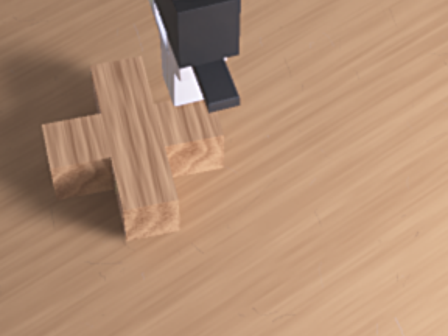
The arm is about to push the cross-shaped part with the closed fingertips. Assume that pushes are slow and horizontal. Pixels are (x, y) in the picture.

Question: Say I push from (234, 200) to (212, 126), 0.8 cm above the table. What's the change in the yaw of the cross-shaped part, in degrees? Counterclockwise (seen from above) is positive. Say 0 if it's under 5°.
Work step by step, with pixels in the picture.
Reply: In the picture, it goes mostly up.
The center of mass is at (134, 146). Projected to the push's height, it's at (135, 154).
The push's line passes right of the center of mass.
Pushing up, right of the center of mass, turns it counterclockwise.
Answer: 30
